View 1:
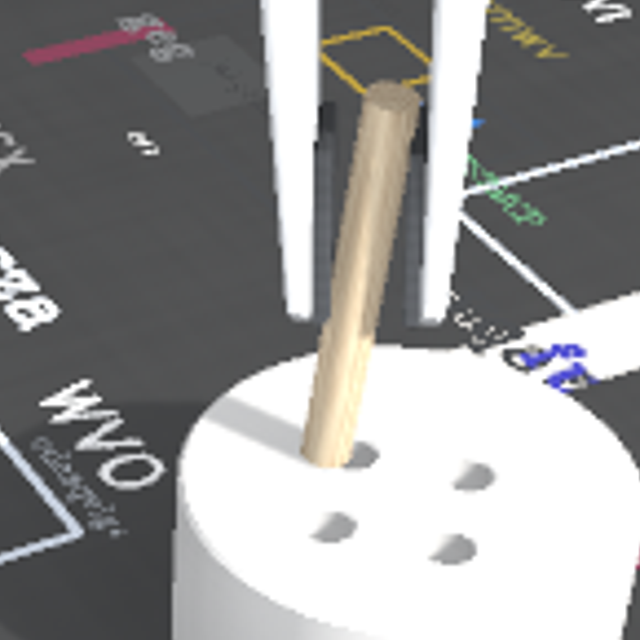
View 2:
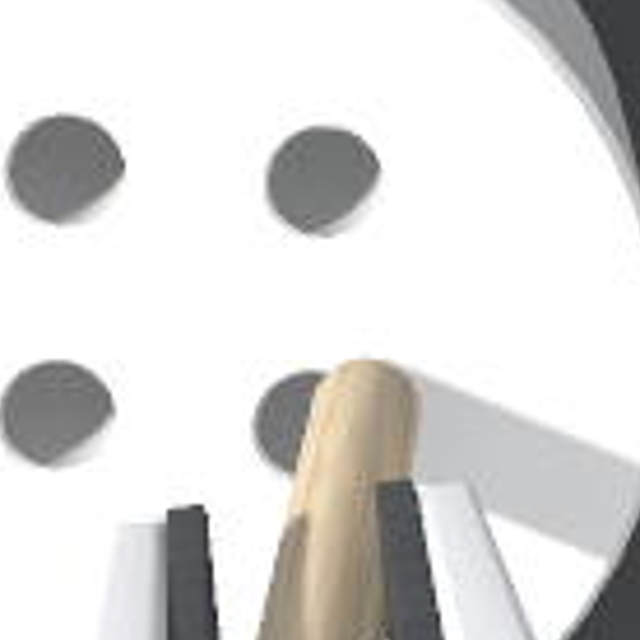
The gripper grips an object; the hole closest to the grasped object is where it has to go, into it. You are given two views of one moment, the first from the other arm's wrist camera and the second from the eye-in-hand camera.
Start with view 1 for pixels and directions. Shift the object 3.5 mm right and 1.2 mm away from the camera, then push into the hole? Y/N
No. Tilt the object's rear end 4° left, pivoting on its tip. Then make that move, and guide it straight in.
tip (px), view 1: (325, 452)
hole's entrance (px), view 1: (350, 452)
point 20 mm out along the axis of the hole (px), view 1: (363, 331)
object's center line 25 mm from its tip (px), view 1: (354, 302)
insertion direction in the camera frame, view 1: [-0.05, 0.68, 0.73]
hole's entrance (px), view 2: (313, 428)
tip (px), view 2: (366, 409)
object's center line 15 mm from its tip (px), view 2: (346, 511)
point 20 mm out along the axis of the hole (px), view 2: (307, 570)
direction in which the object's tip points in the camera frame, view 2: [0.04, -0.18, 0.98]
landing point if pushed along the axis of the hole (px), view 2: (366, 406)
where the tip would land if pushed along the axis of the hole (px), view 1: (325, 455)
